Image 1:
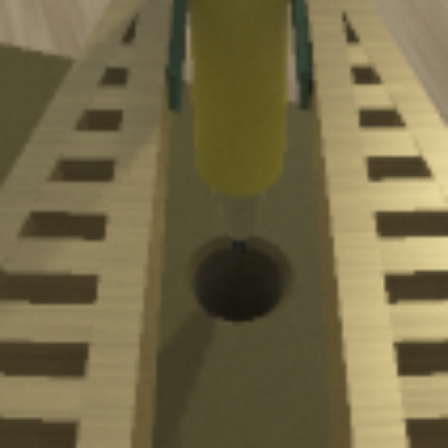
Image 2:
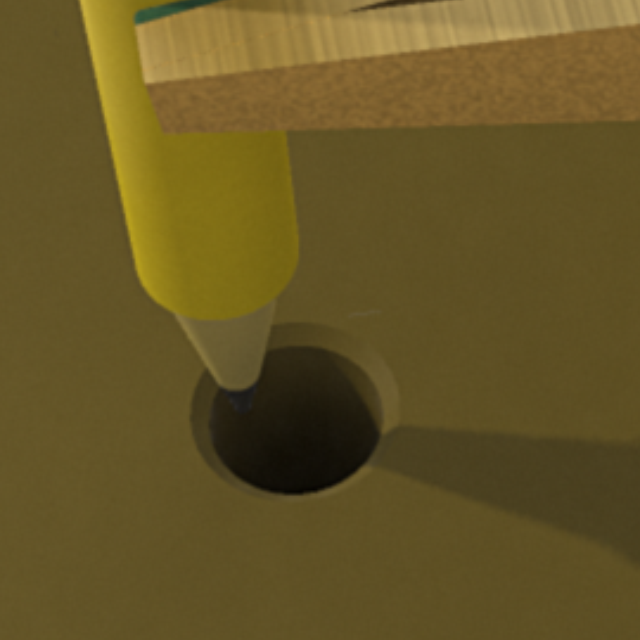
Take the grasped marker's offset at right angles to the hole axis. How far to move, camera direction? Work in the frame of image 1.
4 mm toward the camera.

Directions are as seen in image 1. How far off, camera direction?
4 mm too far from the camera.
